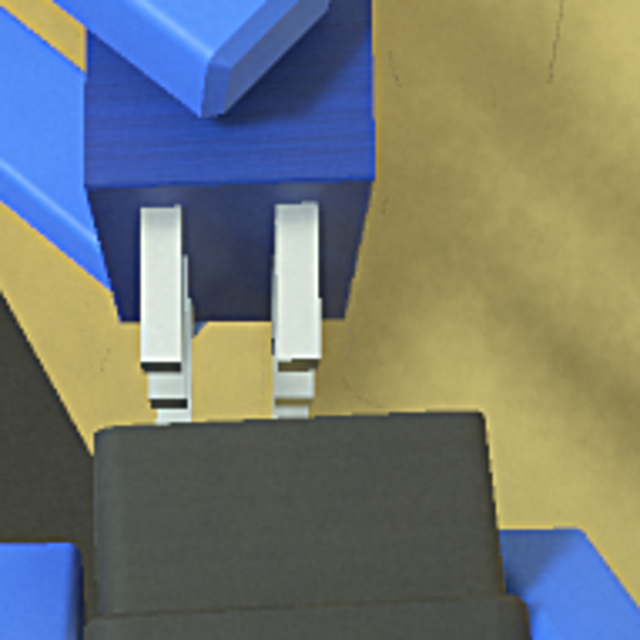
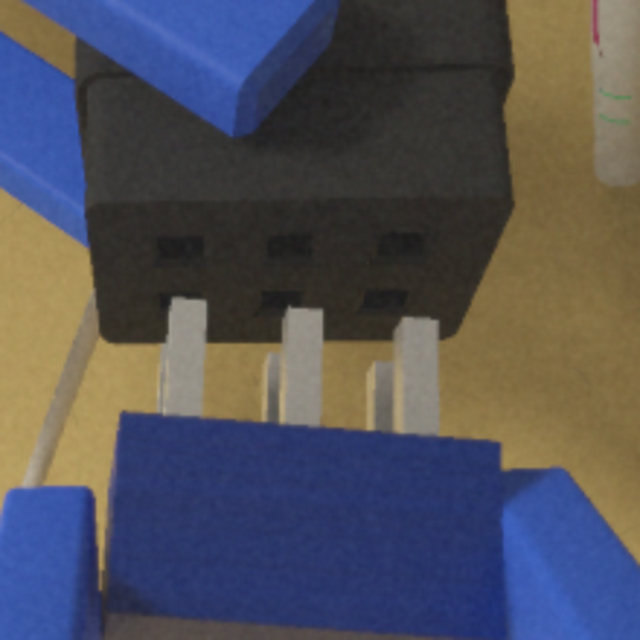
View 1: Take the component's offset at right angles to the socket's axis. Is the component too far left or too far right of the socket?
left

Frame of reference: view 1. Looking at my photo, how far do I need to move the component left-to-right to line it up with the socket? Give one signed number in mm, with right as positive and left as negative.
+2 mm

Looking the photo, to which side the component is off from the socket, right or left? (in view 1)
Left

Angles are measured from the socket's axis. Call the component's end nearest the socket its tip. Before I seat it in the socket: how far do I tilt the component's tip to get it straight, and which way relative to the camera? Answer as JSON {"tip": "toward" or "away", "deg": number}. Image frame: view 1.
{"tip": "toward", "deg": 2.8}

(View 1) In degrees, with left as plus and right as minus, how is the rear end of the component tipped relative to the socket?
-3.8°

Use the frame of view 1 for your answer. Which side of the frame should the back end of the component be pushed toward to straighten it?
Left

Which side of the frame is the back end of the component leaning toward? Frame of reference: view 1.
Right
